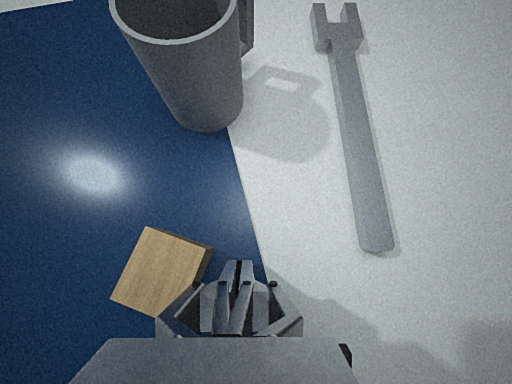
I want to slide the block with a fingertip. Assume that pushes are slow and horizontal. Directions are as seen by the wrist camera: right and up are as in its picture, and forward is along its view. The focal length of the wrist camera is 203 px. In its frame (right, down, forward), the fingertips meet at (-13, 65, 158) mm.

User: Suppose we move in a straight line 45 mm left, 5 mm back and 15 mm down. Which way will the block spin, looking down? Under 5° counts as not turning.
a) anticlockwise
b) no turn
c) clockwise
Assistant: c

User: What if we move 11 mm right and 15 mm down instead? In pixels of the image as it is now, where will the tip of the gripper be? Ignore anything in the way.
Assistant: (254, 294)
